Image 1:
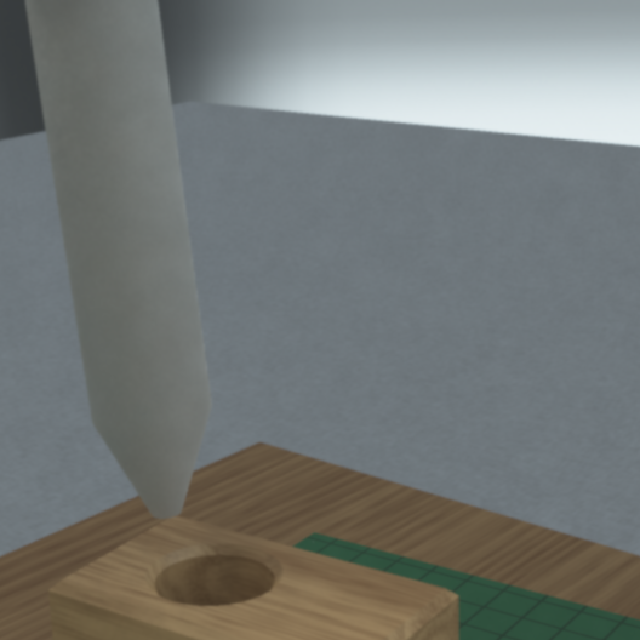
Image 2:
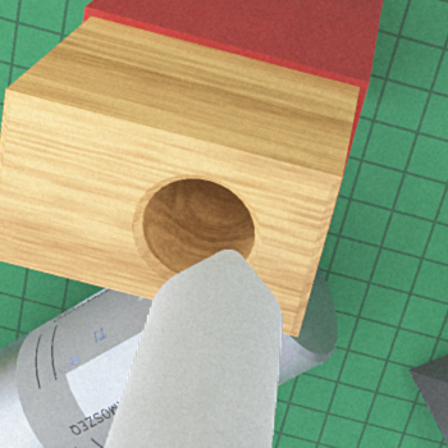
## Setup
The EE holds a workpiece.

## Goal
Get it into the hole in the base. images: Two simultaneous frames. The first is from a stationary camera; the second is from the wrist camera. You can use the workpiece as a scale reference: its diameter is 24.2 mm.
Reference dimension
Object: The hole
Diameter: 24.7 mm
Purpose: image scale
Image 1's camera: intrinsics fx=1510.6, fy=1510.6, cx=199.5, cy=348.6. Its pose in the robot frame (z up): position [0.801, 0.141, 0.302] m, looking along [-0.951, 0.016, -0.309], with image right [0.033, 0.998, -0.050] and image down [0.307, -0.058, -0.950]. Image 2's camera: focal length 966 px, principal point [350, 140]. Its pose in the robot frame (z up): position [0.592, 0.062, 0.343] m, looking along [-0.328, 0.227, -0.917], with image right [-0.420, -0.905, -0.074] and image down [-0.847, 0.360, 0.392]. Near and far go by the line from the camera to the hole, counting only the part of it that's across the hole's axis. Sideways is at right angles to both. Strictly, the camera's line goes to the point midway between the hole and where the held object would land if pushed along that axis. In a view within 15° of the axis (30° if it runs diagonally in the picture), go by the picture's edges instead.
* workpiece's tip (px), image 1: [166, 512]
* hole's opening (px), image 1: [214, 573]
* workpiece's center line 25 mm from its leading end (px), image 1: [149, 397]
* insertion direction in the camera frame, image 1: [0.05, 0.95, 0.31]
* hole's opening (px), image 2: [196, 233]
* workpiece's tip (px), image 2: [229, 262]
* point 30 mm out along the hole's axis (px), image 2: [161, 311]
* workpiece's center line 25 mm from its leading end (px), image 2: [214, 333]
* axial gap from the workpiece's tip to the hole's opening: 13 mm
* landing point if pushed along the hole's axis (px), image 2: [240, 232]
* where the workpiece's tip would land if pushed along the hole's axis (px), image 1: [170, 568]
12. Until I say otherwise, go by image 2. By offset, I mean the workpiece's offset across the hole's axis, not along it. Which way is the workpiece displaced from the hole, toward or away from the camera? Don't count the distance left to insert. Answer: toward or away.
toward
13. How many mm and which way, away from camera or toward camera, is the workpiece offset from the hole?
4 mm toward the camera.
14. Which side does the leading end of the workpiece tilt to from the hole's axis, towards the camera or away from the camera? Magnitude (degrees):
2 degrees away
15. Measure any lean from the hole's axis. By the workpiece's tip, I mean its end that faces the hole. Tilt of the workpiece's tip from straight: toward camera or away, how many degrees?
Away, 2°
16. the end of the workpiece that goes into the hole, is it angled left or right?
left
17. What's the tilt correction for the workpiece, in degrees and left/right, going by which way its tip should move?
4° right
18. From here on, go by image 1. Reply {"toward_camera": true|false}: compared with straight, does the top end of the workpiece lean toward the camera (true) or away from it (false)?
{"toward_camera": false}
